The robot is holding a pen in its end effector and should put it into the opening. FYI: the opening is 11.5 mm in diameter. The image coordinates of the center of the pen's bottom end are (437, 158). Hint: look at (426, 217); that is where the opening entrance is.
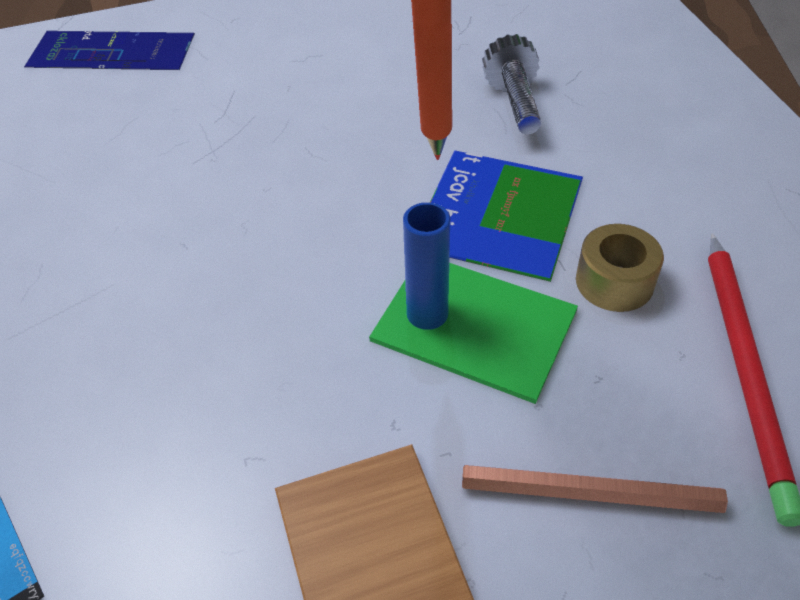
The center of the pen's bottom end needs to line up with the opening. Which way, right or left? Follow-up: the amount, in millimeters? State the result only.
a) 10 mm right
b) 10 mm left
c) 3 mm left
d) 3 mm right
c
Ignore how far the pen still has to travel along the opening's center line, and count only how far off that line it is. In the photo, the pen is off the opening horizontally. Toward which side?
The right side
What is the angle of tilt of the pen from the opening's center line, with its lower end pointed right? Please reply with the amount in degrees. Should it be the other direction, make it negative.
2
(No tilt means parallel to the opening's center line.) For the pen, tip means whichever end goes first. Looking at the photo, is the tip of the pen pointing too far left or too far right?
It's pointing too far right.
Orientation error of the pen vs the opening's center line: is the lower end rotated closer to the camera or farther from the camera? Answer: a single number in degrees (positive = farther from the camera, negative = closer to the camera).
19
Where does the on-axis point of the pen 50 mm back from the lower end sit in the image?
(433, 42)
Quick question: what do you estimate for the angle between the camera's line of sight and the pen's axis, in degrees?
30°
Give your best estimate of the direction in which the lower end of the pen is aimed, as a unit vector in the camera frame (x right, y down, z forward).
[0.06, 0.35, 0.94]
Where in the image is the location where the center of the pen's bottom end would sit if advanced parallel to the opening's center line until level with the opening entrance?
(437, 218)
